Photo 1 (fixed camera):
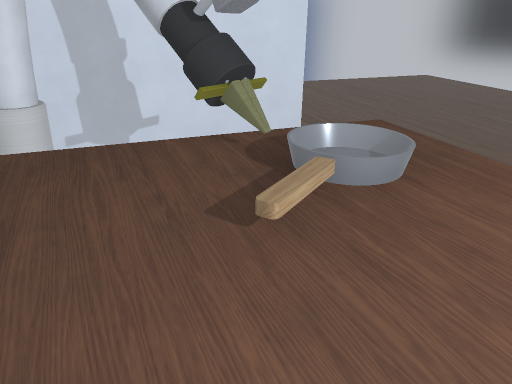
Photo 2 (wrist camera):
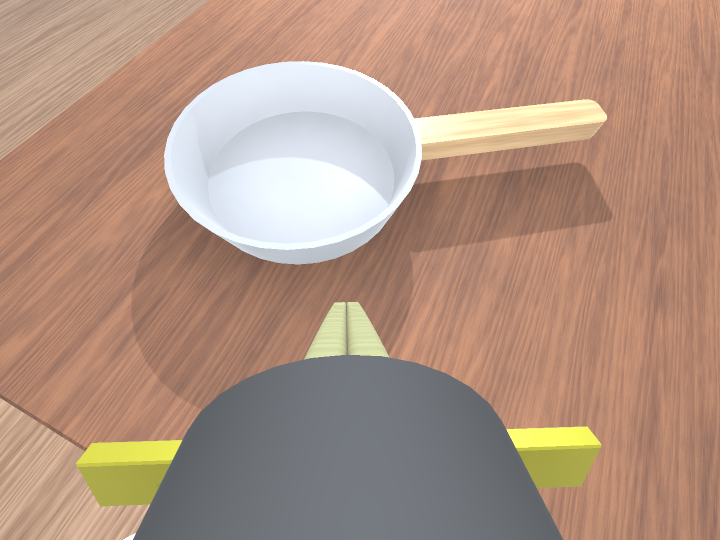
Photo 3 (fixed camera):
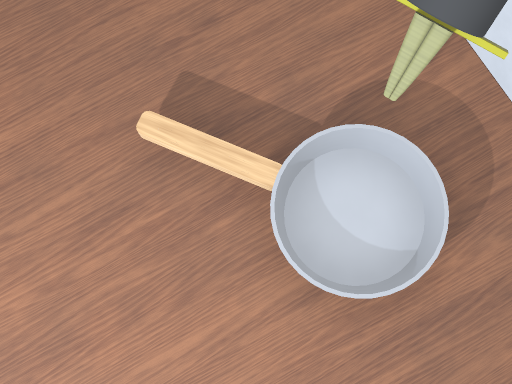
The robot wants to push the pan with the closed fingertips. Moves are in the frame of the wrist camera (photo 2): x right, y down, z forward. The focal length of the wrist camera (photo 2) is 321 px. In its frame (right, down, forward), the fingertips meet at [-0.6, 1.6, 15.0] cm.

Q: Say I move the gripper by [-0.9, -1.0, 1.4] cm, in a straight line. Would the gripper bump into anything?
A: No.

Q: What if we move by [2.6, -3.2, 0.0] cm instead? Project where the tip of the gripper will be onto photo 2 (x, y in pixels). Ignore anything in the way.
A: [401, 236]

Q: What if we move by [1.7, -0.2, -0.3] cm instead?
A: [382, 300]

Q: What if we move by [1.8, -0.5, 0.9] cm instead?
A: [383, 293]
